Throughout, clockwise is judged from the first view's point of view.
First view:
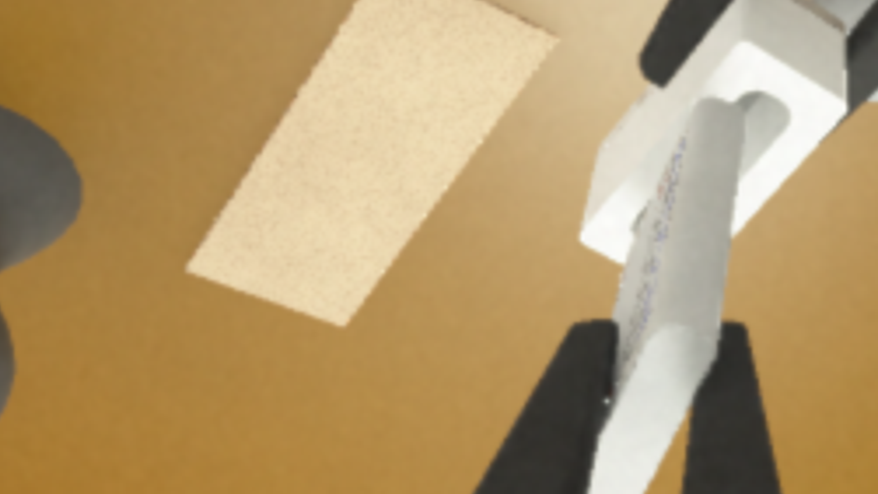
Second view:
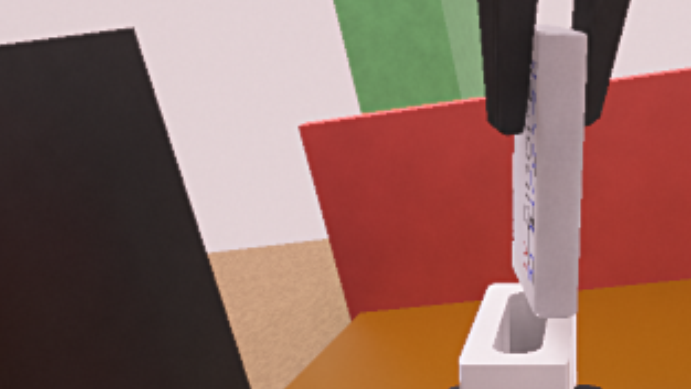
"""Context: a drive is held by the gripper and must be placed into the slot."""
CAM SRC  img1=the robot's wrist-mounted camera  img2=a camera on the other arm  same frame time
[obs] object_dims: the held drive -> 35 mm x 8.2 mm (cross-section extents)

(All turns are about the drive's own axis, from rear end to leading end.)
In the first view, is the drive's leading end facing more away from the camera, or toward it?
away

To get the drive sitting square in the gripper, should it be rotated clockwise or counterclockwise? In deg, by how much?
22° counterclockwise

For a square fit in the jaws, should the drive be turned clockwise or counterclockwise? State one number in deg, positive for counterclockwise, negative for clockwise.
22
